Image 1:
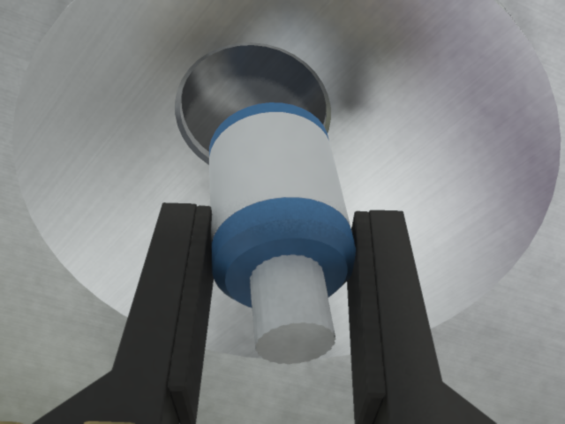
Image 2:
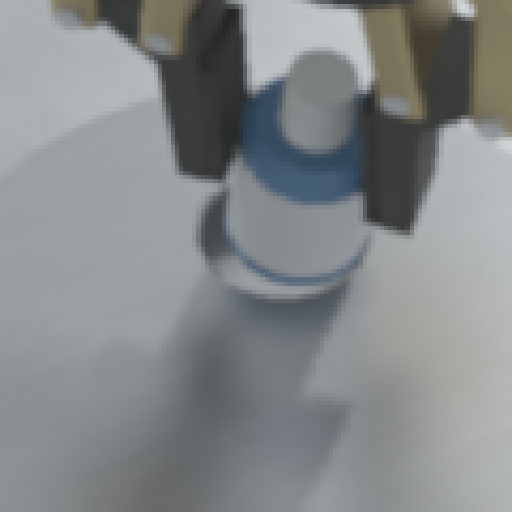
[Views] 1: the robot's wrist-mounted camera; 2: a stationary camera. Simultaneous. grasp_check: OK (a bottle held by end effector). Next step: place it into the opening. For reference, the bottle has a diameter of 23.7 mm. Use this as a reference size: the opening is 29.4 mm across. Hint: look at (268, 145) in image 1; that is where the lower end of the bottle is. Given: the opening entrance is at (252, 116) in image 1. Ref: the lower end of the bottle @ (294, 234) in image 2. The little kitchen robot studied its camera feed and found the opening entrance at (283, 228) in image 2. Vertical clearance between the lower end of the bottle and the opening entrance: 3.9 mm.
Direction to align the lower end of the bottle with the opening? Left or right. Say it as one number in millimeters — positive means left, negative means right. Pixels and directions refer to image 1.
3.7

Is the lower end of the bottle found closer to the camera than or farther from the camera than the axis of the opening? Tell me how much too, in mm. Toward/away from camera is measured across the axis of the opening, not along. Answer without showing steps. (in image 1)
3.8 mm farther

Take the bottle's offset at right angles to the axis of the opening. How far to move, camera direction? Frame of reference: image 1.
3.8 mm toward the camera.

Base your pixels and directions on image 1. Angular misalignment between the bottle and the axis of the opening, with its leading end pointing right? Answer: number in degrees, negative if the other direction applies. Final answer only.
-8

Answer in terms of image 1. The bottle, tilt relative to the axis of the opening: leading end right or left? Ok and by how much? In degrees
8 degrees left

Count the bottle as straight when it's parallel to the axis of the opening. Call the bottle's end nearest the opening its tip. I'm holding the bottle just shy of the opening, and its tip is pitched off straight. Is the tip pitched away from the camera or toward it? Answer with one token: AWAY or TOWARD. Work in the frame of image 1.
TOWARD

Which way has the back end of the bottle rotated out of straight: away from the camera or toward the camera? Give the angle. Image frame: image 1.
Away from the camera, 6°
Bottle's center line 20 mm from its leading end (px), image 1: (278, 219)
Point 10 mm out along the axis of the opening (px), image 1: (249, 145)
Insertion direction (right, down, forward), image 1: [0.02, -0.66, 0.76]
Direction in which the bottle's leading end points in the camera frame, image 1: [-0.10, -0.73, 0.67]
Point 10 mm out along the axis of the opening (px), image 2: (284, 188)
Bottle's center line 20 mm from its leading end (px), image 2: (307, 166)
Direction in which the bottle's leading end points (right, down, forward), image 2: [-0.11, 0.61, 0.78]
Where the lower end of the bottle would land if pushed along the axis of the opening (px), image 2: (294, 249)
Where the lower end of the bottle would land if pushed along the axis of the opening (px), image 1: (269, 134)
